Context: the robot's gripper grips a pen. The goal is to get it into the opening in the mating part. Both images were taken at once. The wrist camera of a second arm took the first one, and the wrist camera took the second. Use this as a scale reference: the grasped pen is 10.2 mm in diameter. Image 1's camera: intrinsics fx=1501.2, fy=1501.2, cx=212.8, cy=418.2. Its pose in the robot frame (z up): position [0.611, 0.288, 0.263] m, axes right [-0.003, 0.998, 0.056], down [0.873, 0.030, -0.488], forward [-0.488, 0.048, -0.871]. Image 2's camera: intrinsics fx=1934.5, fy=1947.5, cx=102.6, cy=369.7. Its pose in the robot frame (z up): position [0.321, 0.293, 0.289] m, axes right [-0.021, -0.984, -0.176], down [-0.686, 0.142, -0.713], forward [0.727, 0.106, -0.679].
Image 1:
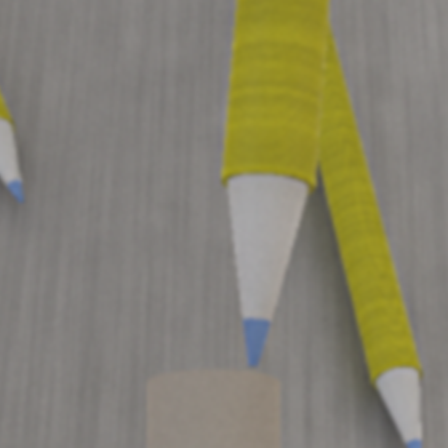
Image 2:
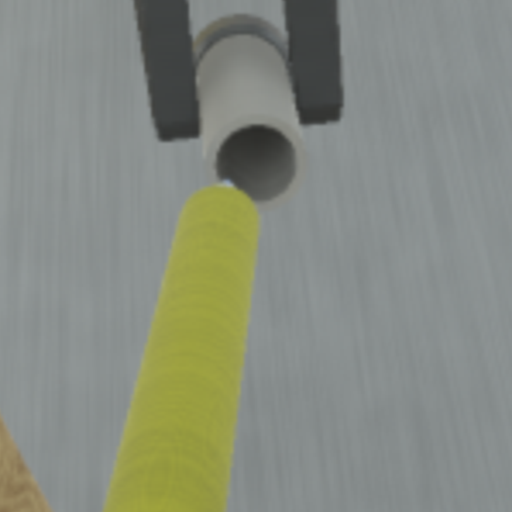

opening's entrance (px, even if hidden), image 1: (213, 383)
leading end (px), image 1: (253, 366)
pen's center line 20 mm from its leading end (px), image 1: (268, 182)
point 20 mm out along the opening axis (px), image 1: (213, 201)
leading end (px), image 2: (227, 183)
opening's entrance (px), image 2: (256, 164)
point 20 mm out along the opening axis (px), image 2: (265, 215)
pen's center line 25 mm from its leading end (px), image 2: (216, 236)
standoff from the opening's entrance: 2.2 mm
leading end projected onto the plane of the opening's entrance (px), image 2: (226, 178)
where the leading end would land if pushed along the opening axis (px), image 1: (253, 386)
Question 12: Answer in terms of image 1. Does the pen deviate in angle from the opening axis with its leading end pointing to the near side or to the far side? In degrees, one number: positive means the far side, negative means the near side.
5
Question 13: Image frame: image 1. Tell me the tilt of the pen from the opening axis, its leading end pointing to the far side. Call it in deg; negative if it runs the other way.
5
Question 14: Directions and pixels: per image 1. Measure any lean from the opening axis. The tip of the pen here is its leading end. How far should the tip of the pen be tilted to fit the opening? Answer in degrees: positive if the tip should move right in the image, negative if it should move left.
+5°
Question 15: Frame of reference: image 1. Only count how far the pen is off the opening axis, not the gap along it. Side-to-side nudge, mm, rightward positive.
-4.2 mm
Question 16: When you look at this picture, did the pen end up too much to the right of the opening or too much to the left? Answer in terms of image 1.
right
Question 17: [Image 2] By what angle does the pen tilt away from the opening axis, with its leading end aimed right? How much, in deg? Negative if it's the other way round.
5
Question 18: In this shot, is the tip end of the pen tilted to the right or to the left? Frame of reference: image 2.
It's tilted to the right.
